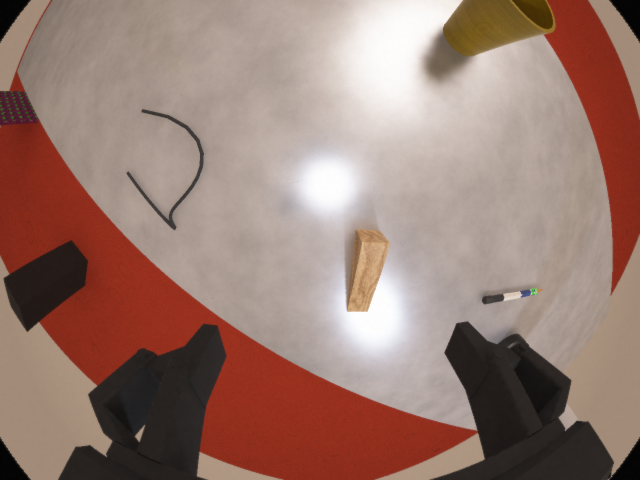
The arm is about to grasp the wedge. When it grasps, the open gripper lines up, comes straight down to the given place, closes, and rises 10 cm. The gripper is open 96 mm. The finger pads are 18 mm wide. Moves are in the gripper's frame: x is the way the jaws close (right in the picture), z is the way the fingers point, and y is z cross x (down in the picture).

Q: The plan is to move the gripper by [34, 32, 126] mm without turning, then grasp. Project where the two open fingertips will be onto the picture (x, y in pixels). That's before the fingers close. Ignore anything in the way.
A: [312, 273] and [411, 273]

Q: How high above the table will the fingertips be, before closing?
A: 11 mm

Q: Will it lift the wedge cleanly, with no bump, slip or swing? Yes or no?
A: Yes

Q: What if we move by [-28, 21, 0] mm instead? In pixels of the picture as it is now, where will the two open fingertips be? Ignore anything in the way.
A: [182, 363] and [382, 377]

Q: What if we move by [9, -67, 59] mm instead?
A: [263, 163] and [435, 171]

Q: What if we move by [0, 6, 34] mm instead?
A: [245, 307] and [420, 307]

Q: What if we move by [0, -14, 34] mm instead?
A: [240, 274] and [428, 275]
